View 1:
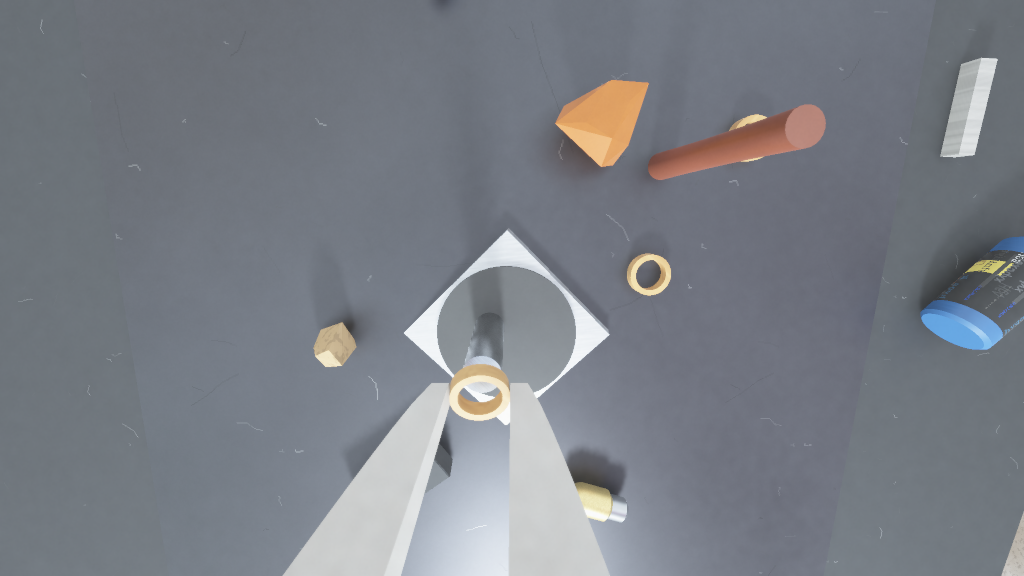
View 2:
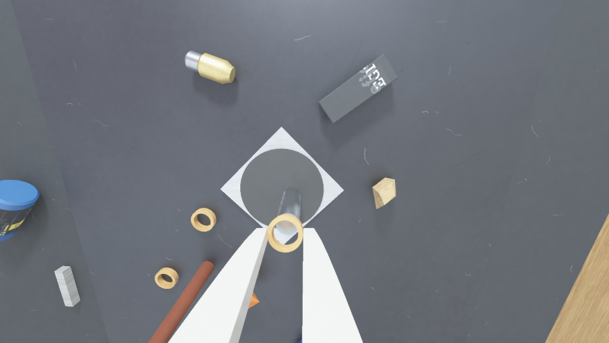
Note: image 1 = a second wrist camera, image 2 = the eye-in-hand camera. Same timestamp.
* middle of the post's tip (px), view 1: [481, 374]
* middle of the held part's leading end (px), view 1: [479, 386]
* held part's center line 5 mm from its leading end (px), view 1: [480, 395]
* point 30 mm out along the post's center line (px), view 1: [475, 412]
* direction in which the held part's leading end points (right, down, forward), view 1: [-0.08, -0.49, 0.87]
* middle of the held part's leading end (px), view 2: [286, 231]
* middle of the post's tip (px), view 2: [287, 224]
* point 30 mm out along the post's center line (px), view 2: [284, 247]
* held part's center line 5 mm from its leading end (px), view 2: [285, 233]
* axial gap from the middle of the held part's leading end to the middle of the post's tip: 10.6 mm
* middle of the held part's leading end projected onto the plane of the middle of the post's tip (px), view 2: [287, 224]
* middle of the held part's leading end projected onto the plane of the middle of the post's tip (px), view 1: [481, 374]
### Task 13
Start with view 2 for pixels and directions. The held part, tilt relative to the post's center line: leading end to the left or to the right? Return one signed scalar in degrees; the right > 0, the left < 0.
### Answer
+7
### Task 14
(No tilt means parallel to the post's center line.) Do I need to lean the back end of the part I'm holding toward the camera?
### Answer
No.
